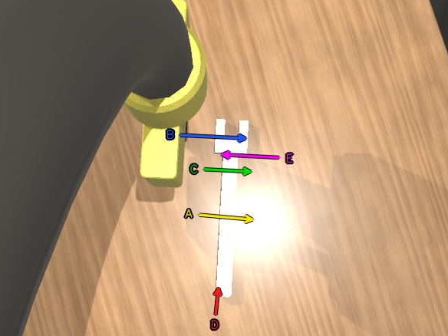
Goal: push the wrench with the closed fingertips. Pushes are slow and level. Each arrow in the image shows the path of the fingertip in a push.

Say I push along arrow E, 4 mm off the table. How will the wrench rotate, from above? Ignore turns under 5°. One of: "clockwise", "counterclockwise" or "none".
counterclockwise
